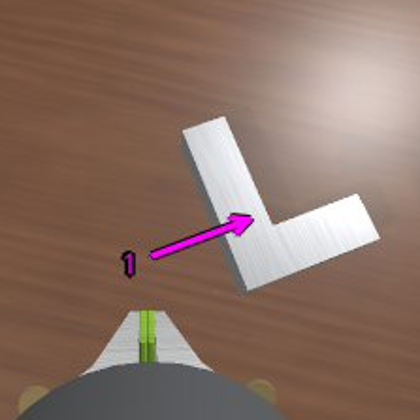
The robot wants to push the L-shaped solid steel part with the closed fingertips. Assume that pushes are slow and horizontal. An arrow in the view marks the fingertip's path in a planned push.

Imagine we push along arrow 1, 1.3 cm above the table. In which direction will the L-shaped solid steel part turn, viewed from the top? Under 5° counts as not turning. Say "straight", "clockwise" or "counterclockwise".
straight

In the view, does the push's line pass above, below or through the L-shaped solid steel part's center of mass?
Through it

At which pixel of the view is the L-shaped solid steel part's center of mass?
(262, 215)

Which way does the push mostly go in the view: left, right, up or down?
right
